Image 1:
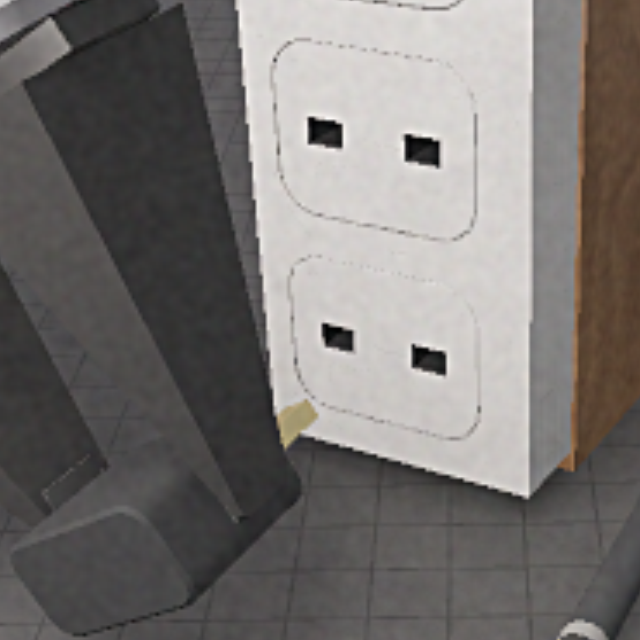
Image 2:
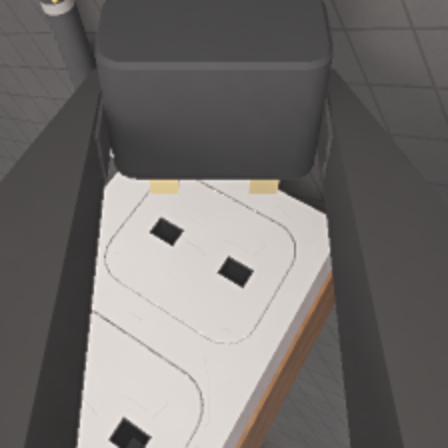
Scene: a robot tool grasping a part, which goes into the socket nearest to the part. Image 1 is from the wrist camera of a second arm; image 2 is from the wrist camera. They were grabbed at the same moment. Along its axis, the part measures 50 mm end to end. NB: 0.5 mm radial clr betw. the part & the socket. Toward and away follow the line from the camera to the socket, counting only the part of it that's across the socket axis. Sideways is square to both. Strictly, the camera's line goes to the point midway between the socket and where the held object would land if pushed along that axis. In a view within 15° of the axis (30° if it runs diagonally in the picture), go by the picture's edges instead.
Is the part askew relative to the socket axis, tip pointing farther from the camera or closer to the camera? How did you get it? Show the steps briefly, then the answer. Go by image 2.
Tip at (213, 187)
50 mm back along its center line: (213, 24)
If it were straight, that would be at (204, 35)
The difference has a component of 10.4 px farther from the camera
At about 4.15 px/mm, that's 10.4 / 4.15 = 2.5 mm
Its tail end leans asin(2.5 / 50) = 3° that way, so its tip points closer to the camera
Answer: closer
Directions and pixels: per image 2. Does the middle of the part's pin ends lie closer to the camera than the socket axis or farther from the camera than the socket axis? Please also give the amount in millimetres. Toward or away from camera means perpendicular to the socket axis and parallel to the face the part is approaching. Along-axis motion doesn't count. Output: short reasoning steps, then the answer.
Image 2: tip at (213, 187), socket at (200, 251)
Image 1: tip at (266, 425), socket at (383, 349)
Let g be the gap along the axis, d the offset away from image 2's camera, and s the offset to the right in image 2
s ≈ 4.6 mm
In image 2 it looks 13.3 mm out along the axis: 0.44 g + 0.9 d - 0.03 s = 13.3
In image 1 it looks 26.6 mm out along the axis: 0.67 g + 0.1 d + 0.74 s = 26.6
Solving: g = 34.9 mm, d = -2.2 mm
Answer: 2.2 mm closer
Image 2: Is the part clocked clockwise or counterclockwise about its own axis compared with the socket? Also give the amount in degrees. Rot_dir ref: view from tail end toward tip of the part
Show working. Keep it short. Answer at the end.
Across its tip, its midline runs from (151, 187) to (276, 187)
Matched to the socket, that would run from (163, 160) to (268, 217)
So it's rolled about 32° counterclockwise
Answer: 32 deg counterclockwise
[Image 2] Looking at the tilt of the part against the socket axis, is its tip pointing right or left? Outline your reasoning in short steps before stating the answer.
Tip at (213, 187)
50 mm back along its center line: (213, 24)
If it were straight, that would be at (204, 35)
The difference has a component of 10.9 px right
At about 5.78 px/mm, that's 10.9 / 5.78 = 1.9 mm
Its tail end leans asin(1.9 / 50) = 2° that way, so its tip points left
Answer: left
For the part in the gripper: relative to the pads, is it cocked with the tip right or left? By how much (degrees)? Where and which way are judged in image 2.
0 deg
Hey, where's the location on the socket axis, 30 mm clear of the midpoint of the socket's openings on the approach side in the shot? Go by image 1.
(302, 413)
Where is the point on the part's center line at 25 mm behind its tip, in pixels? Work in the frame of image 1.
(187, 495)
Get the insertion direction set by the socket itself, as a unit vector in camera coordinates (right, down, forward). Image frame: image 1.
[0.45, -0.45, 0.77]
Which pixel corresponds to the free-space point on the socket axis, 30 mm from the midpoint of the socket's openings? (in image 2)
(194, 193)
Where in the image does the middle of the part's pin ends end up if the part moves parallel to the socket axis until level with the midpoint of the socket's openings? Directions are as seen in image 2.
(218, 256)
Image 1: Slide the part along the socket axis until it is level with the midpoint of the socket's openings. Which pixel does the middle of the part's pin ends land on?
(362, 348)
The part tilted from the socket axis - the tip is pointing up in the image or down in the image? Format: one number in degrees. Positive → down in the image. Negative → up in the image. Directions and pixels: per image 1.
-3
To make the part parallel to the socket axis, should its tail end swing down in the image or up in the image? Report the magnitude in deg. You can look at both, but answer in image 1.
3 deg up
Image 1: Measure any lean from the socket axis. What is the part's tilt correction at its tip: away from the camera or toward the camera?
The tip needs 3° away from the camera.
